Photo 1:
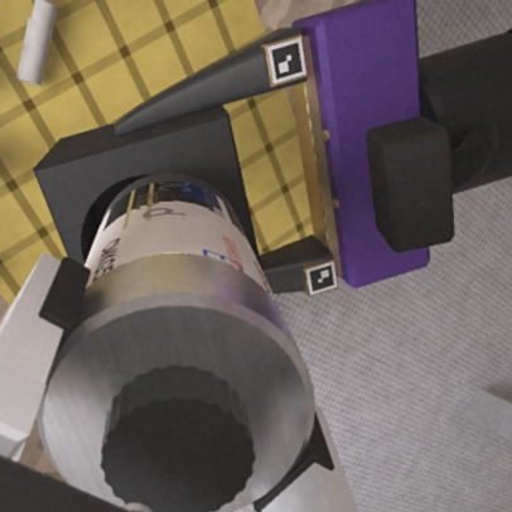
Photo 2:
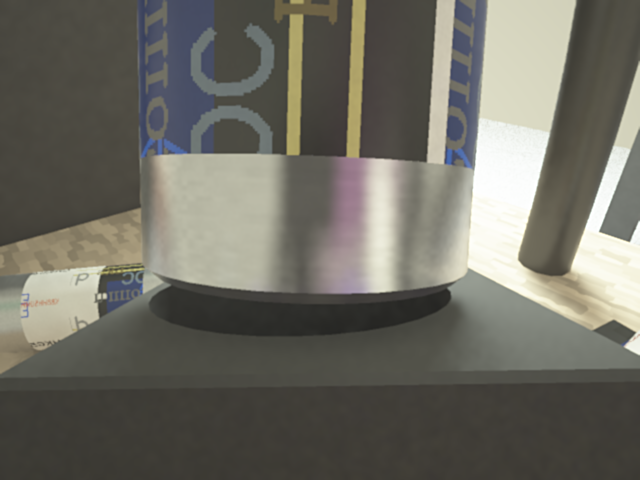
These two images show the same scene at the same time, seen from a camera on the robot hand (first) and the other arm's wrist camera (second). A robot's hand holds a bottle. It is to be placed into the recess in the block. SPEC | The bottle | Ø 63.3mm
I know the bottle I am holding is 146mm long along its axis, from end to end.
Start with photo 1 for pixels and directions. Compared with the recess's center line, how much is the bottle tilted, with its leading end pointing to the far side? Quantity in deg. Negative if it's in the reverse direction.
3

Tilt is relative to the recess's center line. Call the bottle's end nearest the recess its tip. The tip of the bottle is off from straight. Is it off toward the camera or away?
away

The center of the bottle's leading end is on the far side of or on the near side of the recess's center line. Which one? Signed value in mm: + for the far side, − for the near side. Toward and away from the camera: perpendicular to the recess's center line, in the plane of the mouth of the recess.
-4

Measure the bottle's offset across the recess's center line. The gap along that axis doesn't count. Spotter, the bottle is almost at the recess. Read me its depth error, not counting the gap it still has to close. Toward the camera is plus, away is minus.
+4 mm

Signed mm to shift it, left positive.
8 mm
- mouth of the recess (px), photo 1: (152, 245)
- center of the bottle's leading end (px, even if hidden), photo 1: (170, 242)
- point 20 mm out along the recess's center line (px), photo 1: (151, 261)
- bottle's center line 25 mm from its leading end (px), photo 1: (171, 261)
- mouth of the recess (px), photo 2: (302, 288)
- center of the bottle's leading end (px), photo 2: (306, 265)
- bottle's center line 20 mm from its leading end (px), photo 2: (309, 168)
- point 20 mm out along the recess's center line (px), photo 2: (300, 201)
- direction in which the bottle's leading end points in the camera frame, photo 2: [-0.03, 0.99, 0.12]
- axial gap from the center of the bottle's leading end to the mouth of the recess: 7 mm
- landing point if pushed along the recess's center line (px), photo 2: (307, 297)
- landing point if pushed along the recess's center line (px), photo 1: (170, 237)
